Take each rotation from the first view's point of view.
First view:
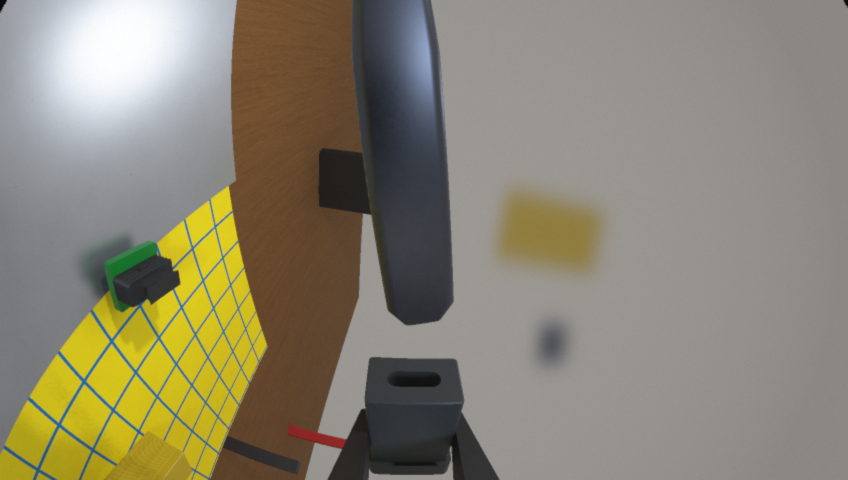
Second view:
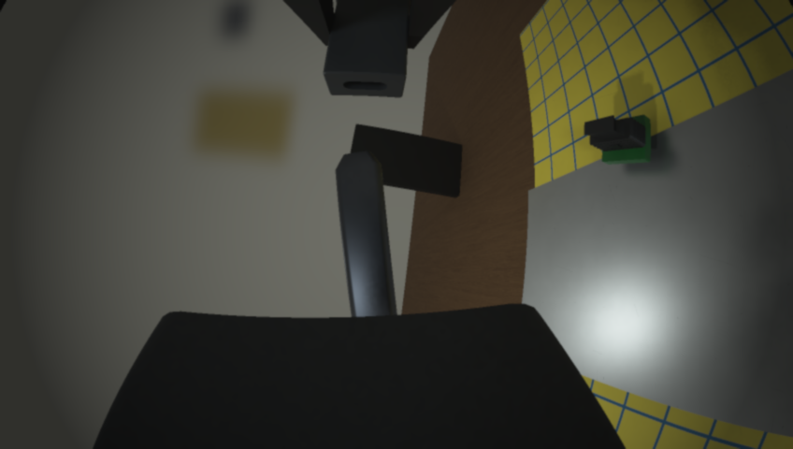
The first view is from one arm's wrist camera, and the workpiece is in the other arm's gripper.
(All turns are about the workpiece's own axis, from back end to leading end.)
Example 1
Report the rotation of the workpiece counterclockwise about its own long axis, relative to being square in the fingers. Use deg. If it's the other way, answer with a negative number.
5
